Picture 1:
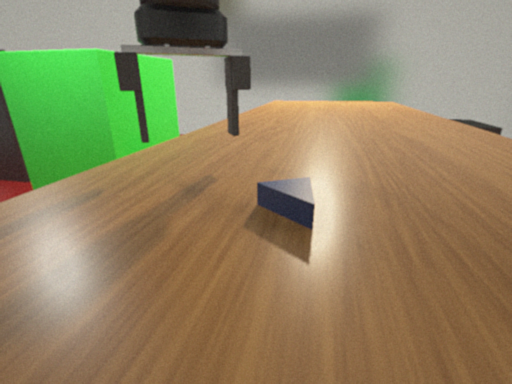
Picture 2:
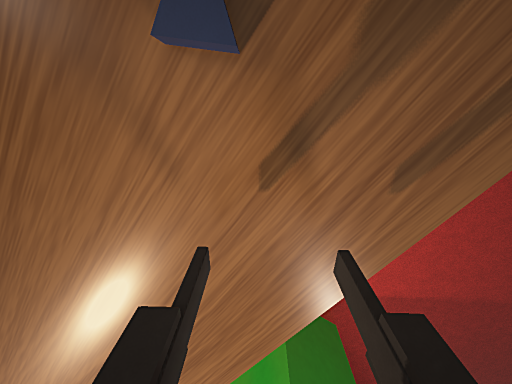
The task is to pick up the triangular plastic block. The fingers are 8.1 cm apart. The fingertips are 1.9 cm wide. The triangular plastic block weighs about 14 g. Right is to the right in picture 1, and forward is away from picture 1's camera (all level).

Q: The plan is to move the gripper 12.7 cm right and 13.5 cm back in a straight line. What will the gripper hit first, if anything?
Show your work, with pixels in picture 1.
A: Path of the gripper's tip: (191, 138) to (366, 181)
Height above the table: 2.9 cm to 2.9 cm
Nothing is in the way.
Answer: Nothing
